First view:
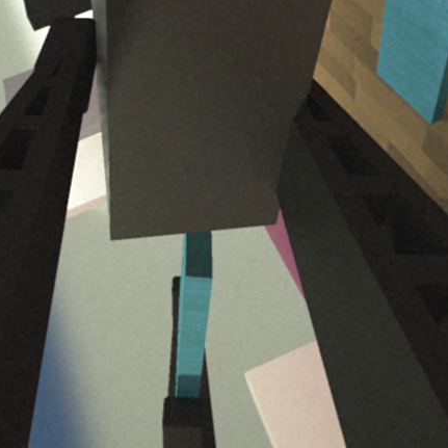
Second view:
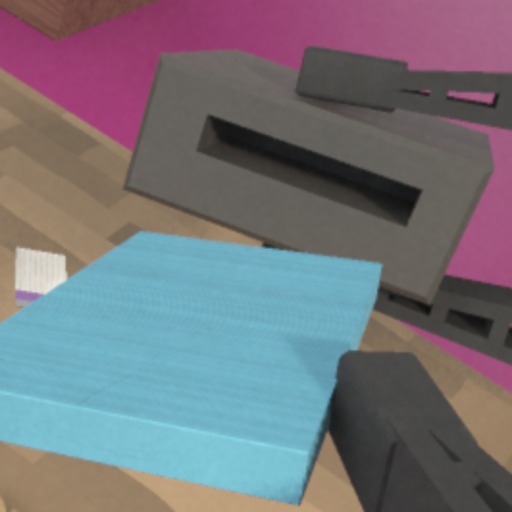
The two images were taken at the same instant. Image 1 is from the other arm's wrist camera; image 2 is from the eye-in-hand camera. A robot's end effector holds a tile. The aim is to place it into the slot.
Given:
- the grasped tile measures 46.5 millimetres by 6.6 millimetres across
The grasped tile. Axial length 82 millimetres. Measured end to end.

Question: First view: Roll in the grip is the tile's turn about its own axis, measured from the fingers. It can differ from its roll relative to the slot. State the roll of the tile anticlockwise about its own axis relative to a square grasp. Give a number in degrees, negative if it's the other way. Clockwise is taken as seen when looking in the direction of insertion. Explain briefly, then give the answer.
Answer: Across its tip, its midline runs from (187, 201) to (211, 203)
Square in the fingers, that would run from (187, 201) to (211, 203)
So it's rolled about 0°
Answer: 0

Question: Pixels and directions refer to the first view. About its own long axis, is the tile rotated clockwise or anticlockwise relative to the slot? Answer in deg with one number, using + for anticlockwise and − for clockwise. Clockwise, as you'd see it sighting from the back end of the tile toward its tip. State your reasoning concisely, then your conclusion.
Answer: Across its tip, its midline runs from (187, 201) to (211, 203)
Matched to the slot, that would run from (187, 203) to (210, 200)
So it's rolled about 13° anticlockwise
Answer: +13

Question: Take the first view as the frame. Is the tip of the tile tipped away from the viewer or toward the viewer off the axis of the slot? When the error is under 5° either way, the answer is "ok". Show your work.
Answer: Tip at (199, 202)
50 mm back along its center line: (190, 307)
If it were straight, that would be at (186, 308)
The difference has a component of 0.9 px away from the viewer
At about 2.83 px/mm, that's 0.9 / 2.83 = 0.3 mm
Its back end leans asin(0.3 / 50) = 0° that way
Answer: ok

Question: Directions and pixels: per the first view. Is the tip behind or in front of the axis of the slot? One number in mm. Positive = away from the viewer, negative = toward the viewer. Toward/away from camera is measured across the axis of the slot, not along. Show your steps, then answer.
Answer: Tip at (199, 202), slot at (151, 119)
Gap along the axis ≈ 29.8 mm
Pushed straight in, it lands at (209, 116)
Its miss has a component of 8.1 px away from the viewer
Scale that way ≈ 2.52 px/mm
Offset = 8.1 / 2.52 = 3.2 mm
Answer: +3.2

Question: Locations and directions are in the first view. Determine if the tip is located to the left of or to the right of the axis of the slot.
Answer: Right

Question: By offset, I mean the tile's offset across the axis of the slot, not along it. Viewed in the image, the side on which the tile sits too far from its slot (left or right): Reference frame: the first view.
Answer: Right

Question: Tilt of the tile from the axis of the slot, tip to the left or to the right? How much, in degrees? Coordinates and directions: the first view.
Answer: Left, 1°

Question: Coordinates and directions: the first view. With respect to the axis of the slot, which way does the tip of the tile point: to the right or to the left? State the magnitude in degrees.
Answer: Left, 1°
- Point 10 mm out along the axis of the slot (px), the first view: (149, 150)
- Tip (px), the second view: (255, 263)
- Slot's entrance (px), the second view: (305, 169)
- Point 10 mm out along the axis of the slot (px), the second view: (298, 176)
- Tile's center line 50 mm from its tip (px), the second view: (180, 347)
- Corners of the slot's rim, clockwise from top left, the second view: (207, 113), (423, 189), (406, 227), (195, 151)
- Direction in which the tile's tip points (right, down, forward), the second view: [0.34, -0.41, 0.85]
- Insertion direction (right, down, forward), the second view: [0.34, -0.38, 0.86]
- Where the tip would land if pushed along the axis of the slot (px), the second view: (282, 234)
